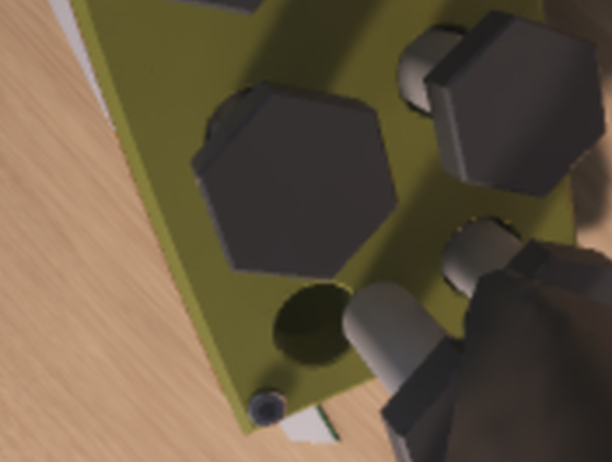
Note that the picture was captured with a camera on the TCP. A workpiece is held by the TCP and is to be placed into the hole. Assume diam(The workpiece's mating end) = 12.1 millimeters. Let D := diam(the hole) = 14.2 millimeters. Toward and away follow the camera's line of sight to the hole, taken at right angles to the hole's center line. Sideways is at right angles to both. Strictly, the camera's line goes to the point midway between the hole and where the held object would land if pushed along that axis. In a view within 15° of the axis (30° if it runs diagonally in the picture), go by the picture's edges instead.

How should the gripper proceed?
Shift the workpiece 9 mm left and 5 mm to the near side. Then guide it straight in.
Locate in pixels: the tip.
(379, 317)
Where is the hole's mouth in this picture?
(319, 326)
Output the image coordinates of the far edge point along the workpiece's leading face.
(396, 343)
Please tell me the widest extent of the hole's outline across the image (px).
90 px
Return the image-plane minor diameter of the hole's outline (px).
77 px
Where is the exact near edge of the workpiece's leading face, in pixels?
(360, 289)
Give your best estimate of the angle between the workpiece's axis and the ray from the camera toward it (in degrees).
31.9°
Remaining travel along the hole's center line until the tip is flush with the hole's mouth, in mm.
0 mm
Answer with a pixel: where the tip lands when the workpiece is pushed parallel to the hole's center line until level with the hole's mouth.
(378, 316)
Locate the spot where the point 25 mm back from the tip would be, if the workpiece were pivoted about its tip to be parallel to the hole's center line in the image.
(441, 396)
